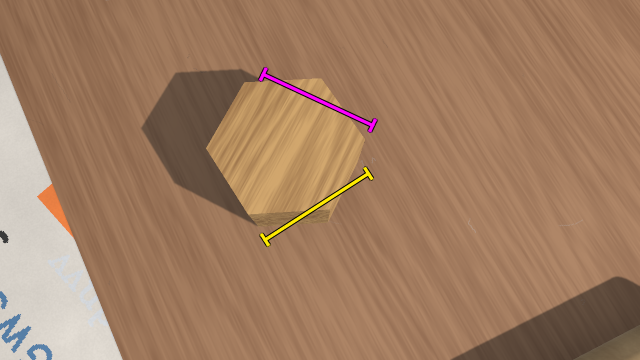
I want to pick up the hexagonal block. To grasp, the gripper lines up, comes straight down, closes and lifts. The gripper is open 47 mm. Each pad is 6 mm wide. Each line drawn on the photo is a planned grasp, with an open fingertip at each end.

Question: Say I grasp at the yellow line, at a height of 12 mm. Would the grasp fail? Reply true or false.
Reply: true
